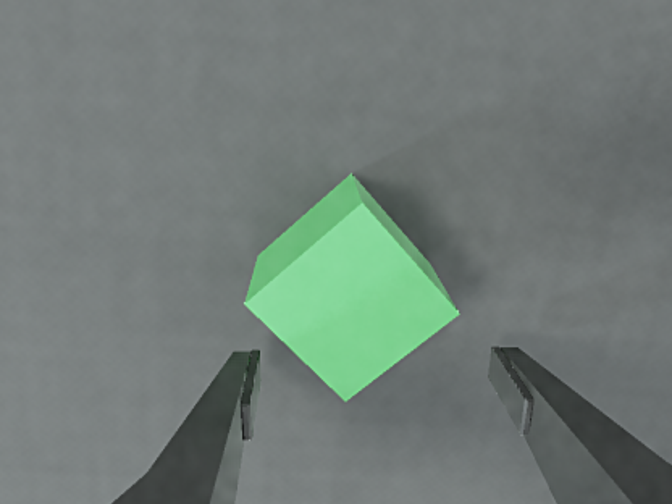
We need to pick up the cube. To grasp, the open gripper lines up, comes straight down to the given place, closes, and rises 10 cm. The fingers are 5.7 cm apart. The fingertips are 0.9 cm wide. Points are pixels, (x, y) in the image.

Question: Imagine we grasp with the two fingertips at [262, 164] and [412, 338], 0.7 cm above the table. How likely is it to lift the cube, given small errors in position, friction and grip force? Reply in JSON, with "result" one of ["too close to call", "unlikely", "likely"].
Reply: {"result": "likely"}
